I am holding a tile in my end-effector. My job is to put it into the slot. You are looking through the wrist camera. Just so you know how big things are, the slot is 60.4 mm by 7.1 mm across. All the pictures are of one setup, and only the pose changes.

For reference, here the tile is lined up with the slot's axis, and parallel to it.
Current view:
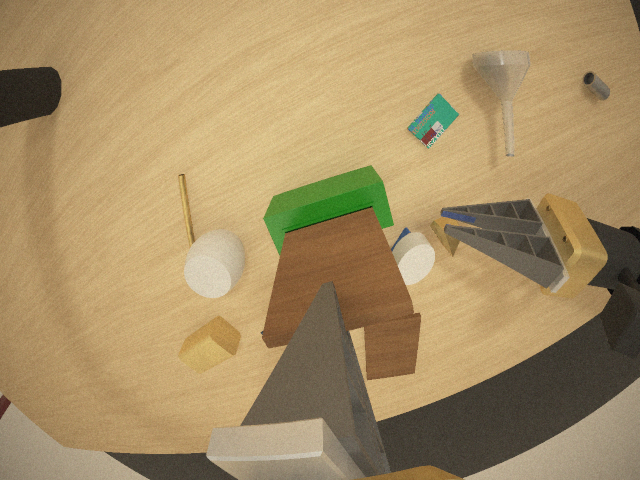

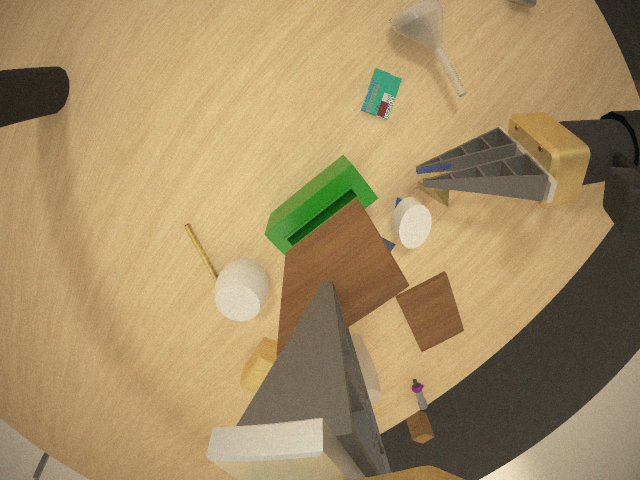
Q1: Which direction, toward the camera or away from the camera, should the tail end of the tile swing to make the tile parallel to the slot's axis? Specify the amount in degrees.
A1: 0°

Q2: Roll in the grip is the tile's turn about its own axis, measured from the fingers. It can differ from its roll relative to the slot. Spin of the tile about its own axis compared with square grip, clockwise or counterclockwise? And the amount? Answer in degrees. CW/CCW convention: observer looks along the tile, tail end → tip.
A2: counterclockwise, 21°

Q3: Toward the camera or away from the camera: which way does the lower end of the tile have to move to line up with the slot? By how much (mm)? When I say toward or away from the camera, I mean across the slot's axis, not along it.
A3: away, 0.1 mm

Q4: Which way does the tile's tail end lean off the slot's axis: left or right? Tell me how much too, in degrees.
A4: 0°
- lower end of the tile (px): (322, 229)
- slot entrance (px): (321, 217)
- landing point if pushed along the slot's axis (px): (321, 217)
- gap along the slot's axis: 21.6 mm

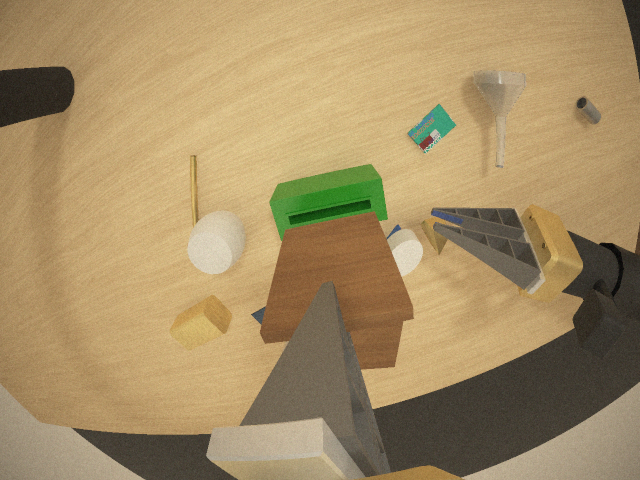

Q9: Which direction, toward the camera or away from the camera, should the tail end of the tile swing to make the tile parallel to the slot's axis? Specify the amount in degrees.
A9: 0°

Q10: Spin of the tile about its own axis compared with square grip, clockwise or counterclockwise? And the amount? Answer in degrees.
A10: clockwise, 6°

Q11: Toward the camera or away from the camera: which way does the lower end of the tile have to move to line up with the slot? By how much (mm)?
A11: 0.0 mm

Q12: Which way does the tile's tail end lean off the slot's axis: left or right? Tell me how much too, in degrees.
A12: 0°
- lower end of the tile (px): (330, 224)
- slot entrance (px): (329, 212)
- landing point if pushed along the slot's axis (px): (329, 212)
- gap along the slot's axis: 22.3 mm

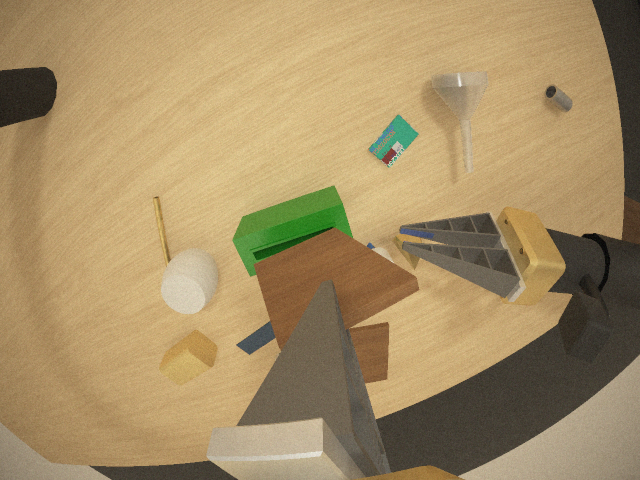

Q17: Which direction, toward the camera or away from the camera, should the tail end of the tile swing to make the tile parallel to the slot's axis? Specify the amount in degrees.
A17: away, 11°

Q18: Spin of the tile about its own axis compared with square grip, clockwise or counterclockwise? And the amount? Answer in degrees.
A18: clockwise, 1°

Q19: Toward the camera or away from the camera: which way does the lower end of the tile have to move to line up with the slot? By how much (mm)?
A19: away, 2.0 mm

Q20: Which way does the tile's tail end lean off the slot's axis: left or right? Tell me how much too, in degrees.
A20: right, 12°
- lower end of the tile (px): (296, 249)
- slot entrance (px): (293, 243)
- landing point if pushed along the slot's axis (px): (296, 241)
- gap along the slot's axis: 13.0 mm

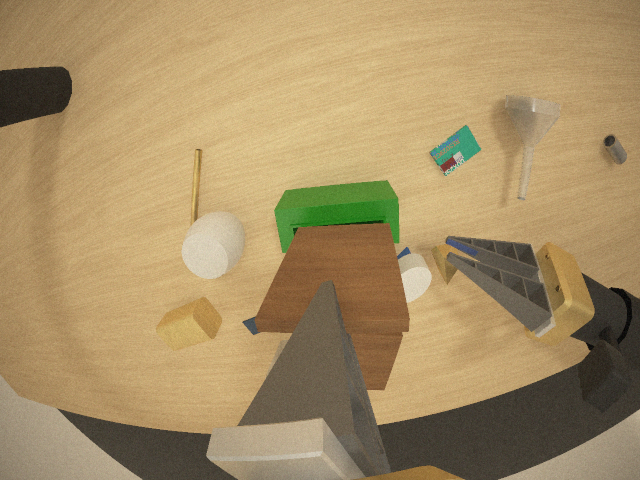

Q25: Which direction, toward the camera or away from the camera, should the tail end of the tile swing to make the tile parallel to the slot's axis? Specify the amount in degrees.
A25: away, 1°

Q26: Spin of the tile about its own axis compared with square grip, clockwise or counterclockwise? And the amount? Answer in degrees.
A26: clockwise, 12°

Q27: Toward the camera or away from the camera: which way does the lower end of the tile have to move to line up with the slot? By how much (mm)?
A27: away, 0.4 mm

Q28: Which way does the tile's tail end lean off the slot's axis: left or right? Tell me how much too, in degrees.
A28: left, 4°
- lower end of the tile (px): (343, 229)
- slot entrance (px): (338, 228)
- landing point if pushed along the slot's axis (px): (343, 228)
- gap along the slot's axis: 2.2 mm
